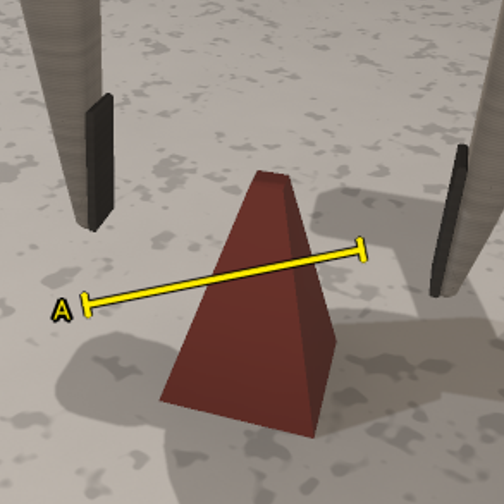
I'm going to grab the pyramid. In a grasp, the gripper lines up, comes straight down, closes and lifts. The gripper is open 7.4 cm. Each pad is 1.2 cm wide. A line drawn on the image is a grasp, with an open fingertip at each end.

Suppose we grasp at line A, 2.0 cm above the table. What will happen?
It slips out as the fingers close.
